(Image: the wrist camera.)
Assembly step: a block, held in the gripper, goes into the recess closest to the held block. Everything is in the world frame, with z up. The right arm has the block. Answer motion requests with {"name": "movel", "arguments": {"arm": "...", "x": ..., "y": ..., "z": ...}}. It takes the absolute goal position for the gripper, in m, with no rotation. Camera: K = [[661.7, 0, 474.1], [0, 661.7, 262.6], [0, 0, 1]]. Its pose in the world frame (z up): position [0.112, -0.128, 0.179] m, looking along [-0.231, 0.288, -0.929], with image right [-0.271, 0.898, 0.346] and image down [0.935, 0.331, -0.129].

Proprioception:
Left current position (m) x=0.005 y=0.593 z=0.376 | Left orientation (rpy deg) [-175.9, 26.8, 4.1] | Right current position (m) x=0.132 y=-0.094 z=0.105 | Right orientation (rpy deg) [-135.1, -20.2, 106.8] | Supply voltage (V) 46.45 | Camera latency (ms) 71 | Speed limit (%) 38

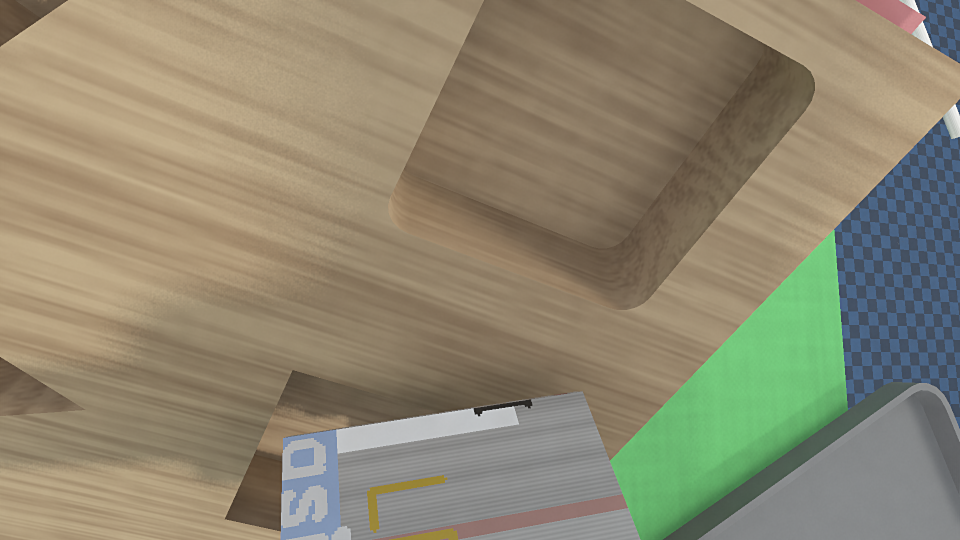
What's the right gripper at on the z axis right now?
0.105
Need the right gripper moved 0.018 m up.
{"name": "movel", "arguments": {"arm": "right", "x": 0.132, "y": -0.094, "z": 0.123}}
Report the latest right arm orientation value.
[-135.1, -20.2, 106.8]
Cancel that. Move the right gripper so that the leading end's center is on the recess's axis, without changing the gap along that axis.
{"name": "movel", "arguments": {"arm": "right", "x": 0.140, "y": -0.099, "z": 0.097}}
